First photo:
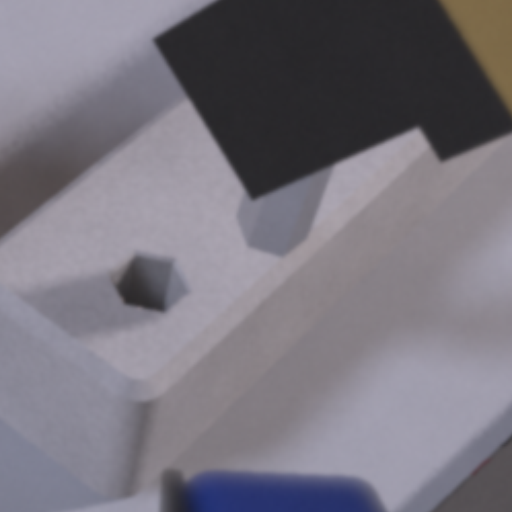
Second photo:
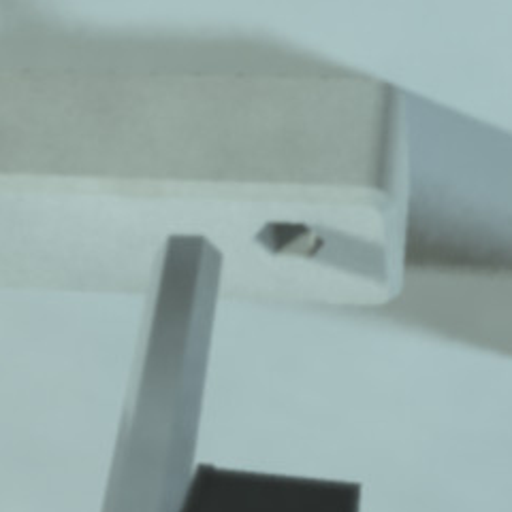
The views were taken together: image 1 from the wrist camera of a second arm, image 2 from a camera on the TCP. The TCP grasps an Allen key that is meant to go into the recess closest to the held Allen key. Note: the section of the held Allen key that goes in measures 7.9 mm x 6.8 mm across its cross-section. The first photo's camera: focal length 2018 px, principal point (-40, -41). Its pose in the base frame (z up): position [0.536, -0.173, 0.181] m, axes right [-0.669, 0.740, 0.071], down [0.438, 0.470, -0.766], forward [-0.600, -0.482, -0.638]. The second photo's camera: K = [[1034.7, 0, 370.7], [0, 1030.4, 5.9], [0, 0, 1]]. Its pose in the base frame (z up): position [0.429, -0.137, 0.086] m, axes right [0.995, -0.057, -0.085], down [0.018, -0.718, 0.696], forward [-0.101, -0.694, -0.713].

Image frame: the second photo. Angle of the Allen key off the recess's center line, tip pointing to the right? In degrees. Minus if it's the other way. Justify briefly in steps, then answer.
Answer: Tip at (189, 251)
20 mm back along its center line: (161, 410)
If it were straight, that would be at (148, 420)
The difference has a component of 11.9 px to the right
At about 9.96 px/mm, that's 11.9 / 9.96 = 1.2 mm
Its rear end leans asin(1.2 / 20) = 3° that way, so its tip points to the left
Final answer: -3
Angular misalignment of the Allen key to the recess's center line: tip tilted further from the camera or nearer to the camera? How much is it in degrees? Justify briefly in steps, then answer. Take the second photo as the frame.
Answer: If it were straight, the Allen key would be seen about 59° from end-on
It's seen about 52° from end-on
Its rear end leans 59 - 52 = 7° nearer to the camera, so its tip points further from the camera
Final answer: 7° further
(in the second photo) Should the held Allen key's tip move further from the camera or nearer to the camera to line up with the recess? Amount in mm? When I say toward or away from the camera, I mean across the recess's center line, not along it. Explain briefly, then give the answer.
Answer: The second photo: tip at (189, 251), recess at (288, 240)
The first photo: tip at (270, 229), recess at (150, 281)
Let g be the gap along the axis, d the offset away from the second photo's camera, and s the offset to the right in the second photo
s ≈ -11.3 mm
In the second photo it looks 2.9 mm out along the axis: 0.85 g + 0.53 d + 0.03 s = 2.9
In the first photo it looks 11.5 mm across the axis (right is positive): -0.72 d - 0.7 s = 11.5
Solving: g = 6.9 mm, d = -5.0 mm
Final answer: 5.0 mm further
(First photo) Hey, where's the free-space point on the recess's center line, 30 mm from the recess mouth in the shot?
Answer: (189, 80)
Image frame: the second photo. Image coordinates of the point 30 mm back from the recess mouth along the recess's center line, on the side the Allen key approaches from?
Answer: (247, 487)
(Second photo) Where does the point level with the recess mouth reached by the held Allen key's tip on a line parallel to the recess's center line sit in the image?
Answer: (201, 201)
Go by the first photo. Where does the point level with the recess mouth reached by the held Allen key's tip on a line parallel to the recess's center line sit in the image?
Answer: (259, 272)
